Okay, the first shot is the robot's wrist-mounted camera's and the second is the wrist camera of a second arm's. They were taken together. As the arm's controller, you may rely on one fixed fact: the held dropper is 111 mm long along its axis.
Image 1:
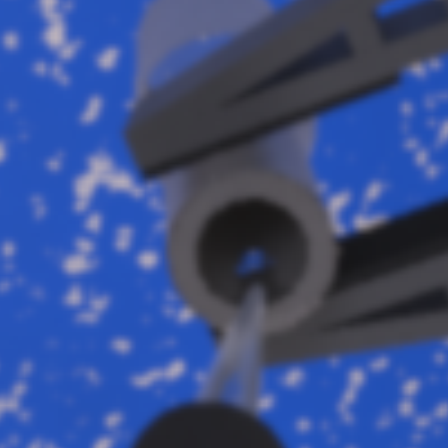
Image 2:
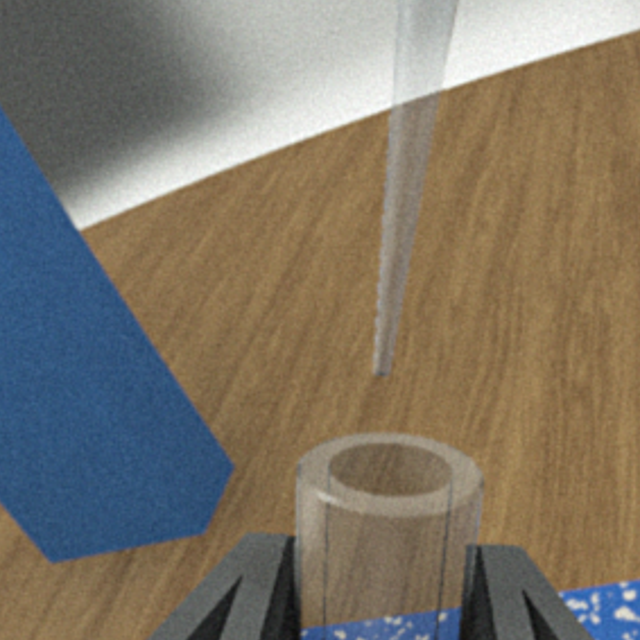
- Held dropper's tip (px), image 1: (256, 292)
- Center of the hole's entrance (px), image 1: (252, 253)
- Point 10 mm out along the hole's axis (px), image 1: (257, 280)
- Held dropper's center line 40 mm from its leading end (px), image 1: (221, 432)
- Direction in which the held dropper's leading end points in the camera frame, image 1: [0.11, -0.33, 0.94]
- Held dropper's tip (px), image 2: (381, 373)
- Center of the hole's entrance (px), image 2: (391, 468)
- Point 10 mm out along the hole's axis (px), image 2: (398, 360)
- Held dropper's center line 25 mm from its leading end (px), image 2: (418, 77)
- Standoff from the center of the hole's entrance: 8.5 mm
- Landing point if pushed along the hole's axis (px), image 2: (375, 464)
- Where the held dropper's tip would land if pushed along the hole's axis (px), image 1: (252, 268)
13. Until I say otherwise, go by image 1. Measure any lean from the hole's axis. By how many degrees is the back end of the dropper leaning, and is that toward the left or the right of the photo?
7°, toward the left.
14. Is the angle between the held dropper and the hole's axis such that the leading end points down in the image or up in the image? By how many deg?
Down, 1°
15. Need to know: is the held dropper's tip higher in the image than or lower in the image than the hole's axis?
Lower
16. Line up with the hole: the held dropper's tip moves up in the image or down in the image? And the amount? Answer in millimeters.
Up, 1.5 mm
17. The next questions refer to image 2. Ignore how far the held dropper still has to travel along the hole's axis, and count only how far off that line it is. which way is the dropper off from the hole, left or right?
left
